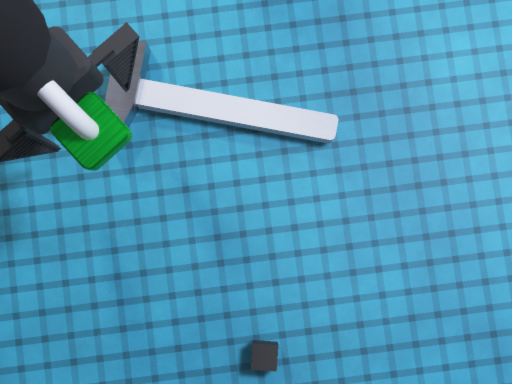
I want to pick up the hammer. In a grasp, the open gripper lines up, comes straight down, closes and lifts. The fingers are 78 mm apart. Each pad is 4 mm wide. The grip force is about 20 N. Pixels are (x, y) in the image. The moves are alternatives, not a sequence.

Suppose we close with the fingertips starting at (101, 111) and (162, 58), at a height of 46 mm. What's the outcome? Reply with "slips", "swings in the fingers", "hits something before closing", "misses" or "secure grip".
misses

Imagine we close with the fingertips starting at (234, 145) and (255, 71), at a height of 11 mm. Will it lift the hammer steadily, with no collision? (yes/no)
no

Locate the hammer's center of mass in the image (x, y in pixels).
(137, 89)
